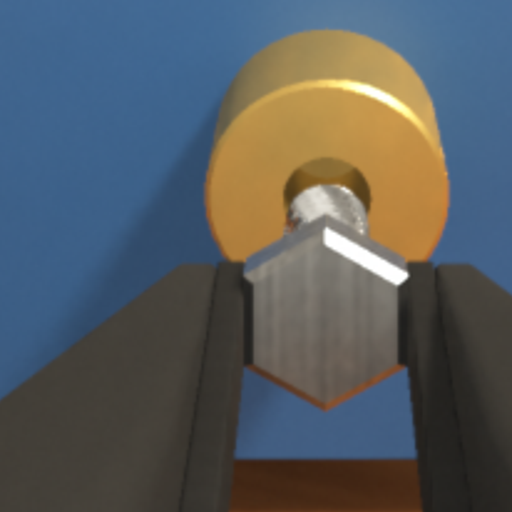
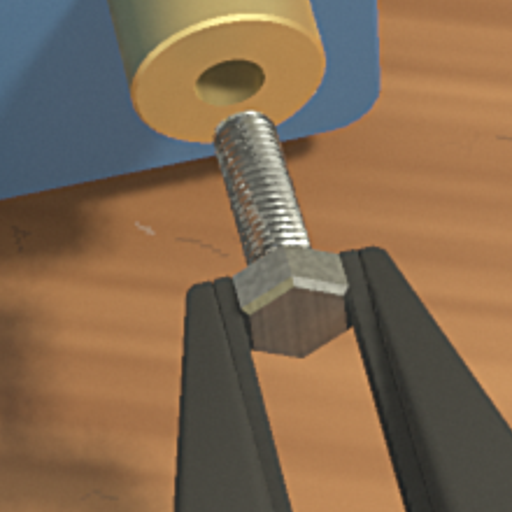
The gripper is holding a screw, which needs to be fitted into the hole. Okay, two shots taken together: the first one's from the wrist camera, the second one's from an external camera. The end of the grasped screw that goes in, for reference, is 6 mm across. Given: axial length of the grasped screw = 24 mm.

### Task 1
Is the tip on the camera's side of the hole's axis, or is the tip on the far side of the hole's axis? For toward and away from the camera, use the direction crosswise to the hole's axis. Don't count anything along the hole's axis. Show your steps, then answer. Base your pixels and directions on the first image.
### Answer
The first image: tip at [326, 223], hole at [326, 199]
The second image: tip at [243, 132], hole at [229, 82]
Let g be the gap along the axis, d the offset away from the first image's camera, and s the offset to the right in the first image
s ≈ 0.0 mm
In the first image it looks 1.7 mm out along the axis: 0.36 g + 0.93 d = 1.7
In the second image it looks 4.7 mm out along the axis: 0.79 g + 0.61 d + 0.06 s = 4.7
Solving: g = 6.5 mm, d = -0.7 mm
So: camera's side
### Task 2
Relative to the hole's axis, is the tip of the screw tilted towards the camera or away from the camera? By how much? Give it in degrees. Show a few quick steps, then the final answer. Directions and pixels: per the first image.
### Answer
Tip at [326, 223]
20 mm back along its center line: [325, 304]
If it were straight, that would be at [326, 349]
The difference has a component of 43.0 px towards the camera
At about 15.47 px/mm, that's 43.0 / 15.47 = 2.8 mm
Its tail end leans asin(2.8 / 20) = 8° that way, so its tip points away from the camera
So: away, 8°
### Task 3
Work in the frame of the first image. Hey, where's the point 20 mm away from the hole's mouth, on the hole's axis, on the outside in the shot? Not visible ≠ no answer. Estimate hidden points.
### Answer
[327, 313]
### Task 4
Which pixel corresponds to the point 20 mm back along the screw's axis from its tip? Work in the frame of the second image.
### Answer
[289, 290]
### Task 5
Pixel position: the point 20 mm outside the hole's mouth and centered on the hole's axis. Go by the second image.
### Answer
[276, 255]
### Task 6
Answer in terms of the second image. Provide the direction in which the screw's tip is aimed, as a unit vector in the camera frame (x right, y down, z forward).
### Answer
[-0.25, -0.71, 0.66]
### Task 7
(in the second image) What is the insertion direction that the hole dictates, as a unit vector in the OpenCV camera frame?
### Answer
[-0.26, -0.80, 0.55]
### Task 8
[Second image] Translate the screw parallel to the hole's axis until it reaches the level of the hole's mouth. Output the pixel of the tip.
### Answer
[229, 78]
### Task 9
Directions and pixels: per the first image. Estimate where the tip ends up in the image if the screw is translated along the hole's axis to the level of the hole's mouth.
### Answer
[326, 191]
